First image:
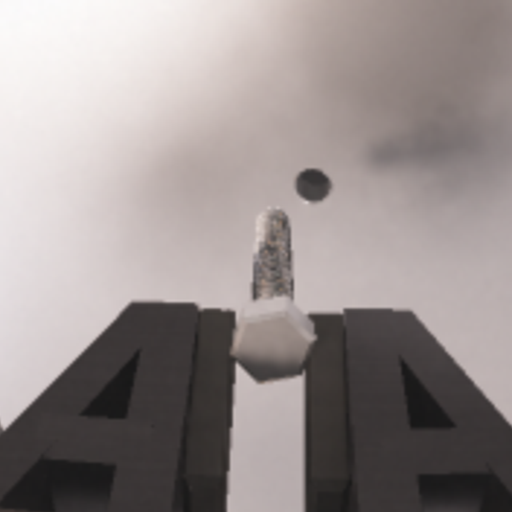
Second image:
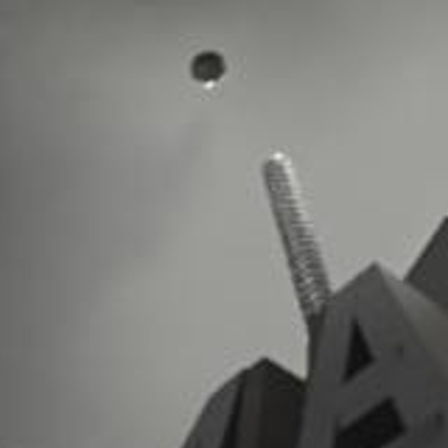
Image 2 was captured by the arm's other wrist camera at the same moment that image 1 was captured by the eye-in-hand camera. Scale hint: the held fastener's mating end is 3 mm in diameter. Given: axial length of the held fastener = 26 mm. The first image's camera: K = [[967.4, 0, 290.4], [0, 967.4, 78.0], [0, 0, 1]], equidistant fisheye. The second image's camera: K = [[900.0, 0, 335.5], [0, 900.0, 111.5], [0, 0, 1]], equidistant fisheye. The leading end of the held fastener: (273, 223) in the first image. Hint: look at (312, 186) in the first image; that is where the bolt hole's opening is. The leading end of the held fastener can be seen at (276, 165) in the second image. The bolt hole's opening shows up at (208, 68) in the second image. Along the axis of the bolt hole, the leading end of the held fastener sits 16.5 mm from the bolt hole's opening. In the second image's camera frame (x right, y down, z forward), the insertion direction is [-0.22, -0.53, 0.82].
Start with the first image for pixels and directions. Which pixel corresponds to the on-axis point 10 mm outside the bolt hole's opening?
(303, 230)
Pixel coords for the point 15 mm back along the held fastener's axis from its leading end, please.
(272, 286)
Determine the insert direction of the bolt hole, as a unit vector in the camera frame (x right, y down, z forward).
[0.11, -0.31, 0.94]
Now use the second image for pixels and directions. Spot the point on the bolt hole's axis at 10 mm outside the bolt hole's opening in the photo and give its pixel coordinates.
(219, 121)
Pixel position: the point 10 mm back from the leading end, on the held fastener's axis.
(303, 254)
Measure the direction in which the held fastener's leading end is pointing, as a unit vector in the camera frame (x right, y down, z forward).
[-0.26, -0.68, 0.69]
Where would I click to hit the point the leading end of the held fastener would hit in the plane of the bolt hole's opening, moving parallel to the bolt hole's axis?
(249, 71)
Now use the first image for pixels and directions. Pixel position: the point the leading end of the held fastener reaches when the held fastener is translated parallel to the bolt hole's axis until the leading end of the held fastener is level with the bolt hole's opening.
(294, 151)
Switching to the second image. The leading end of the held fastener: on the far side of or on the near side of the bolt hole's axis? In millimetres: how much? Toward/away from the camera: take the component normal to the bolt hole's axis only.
1.6 mm to the far side
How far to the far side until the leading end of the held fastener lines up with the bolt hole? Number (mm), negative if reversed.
-1.6
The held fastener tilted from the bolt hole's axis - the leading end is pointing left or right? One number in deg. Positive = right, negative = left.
-1
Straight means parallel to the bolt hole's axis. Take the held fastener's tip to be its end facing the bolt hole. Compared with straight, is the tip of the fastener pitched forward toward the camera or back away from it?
The tip is pitched forward toward the camera.
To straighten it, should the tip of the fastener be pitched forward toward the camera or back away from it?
The tip should be pitched back away from the camera.
